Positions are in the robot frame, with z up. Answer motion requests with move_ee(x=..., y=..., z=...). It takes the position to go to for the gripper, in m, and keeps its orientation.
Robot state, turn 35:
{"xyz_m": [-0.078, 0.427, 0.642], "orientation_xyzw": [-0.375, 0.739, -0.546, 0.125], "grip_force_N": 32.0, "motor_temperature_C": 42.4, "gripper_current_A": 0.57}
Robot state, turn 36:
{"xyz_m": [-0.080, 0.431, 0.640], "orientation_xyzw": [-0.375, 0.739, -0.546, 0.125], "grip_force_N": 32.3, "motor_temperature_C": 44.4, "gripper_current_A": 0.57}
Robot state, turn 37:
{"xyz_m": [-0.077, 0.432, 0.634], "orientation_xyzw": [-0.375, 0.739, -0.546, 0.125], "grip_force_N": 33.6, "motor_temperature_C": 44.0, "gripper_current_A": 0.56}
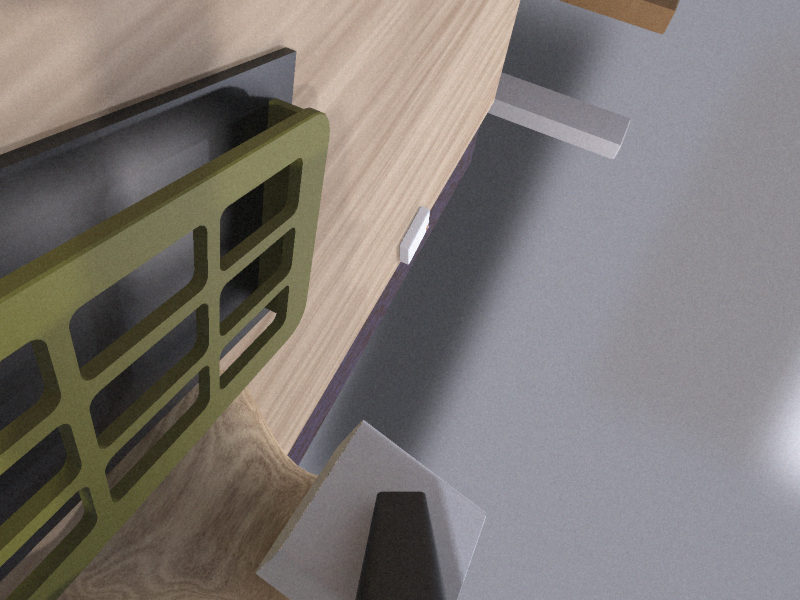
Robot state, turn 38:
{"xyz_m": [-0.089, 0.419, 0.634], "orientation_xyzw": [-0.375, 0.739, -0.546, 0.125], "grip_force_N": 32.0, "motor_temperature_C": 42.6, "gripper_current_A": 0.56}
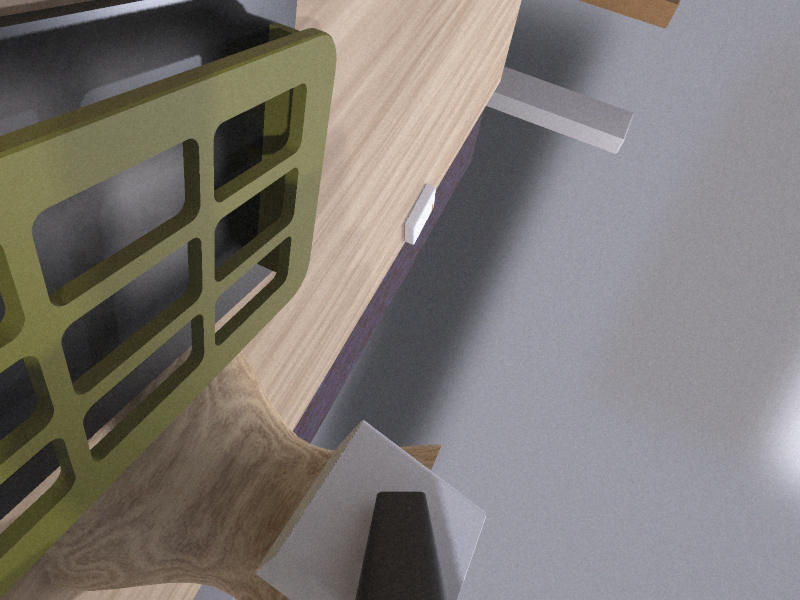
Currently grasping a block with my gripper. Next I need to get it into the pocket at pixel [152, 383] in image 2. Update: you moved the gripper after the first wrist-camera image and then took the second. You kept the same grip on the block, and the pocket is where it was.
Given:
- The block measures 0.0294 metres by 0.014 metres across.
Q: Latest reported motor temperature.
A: 42.6 C
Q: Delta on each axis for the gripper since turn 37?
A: [-0.012, -0.013, 0.000]
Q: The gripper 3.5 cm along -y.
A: move_ee(x=-0.089, y=0.384, z=0.634)
